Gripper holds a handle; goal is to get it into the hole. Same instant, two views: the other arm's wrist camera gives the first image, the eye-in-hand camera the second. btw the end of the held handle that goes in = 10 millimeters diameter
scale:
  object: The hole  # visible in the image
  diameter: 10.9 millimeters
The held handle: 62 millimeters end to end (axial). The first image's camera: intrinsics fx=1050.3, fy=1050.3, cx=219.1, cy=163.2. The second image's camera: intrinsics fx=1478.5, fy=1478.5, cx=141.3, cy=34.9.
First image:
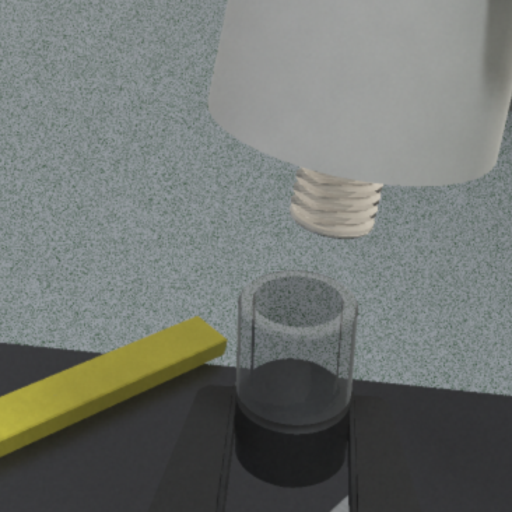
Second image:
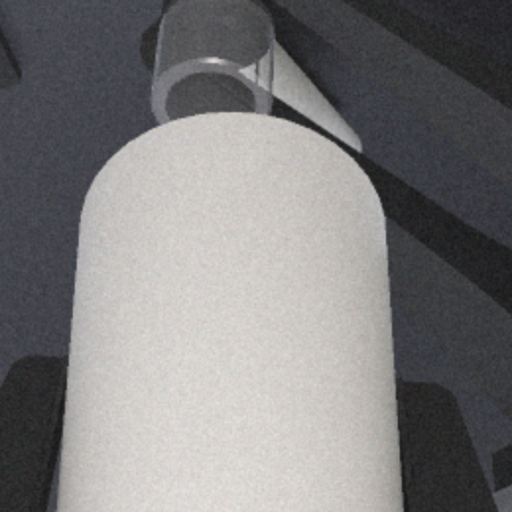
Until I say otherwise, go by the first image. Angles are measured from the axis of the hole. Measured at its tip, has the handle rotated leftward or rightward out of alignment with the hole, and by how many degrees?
Leftward, 8°
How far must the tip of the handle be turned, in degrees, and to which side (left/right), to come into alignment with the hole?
8 degrees, right
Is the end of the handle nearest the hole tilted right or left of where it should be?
left
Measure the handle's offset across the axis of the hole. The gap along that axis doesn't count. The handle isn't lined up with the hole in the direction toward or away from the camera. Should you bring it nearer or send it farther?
Farther
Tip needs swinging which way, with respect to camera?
Away from the camera.
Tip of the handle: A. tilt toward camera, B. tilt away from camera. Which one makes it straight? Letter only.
B
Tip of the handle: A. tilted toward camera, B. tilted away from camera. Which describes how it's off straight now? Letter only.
A
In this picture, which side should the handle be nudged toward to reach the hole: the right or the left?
It should be nudged toward the left.
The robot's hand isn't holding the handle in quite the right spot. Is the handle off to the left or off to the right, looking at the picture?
It's off to the right.
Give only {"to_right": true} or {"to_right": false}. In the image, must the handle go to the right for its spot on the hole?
{"to_right": false}
